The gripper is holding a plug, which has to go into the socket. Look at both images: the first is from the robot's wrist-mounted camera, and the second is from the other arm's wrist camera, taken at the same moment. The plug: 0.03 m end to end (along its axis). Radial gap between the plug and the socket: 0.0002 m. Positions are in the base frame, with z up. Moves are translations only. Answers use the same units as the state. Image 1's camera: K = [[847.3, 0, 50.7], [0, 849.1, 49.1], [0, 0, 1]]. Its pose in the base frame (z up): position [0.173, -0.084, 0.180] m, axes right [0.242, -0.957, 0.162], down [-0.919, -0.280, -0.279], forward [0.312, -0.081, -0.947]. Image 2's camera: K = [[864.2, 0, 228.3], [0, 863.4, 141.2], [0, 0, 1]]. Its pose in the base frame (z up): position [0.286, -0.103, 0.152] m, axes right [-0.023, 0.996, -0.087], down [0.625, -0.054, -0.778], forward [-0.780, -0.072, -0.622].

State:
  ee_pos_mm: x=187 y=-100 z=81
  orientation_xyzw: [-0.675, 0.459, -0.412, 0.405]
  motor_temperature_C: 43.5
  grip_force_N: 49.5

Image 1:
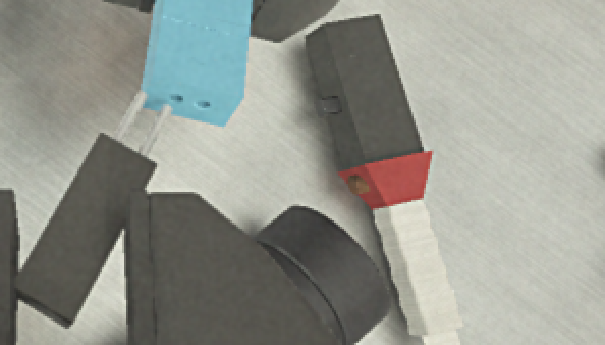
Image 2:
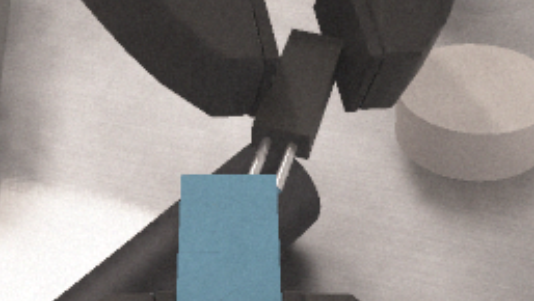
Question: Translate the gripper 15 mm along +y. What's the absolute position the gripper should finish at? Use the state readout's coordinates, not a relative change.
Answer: x=187 y=-85 z=81
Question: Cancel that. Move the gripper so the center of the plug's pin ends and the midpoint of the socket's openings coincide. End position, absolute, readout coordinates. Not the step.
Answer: x=188 y=-104 z=81
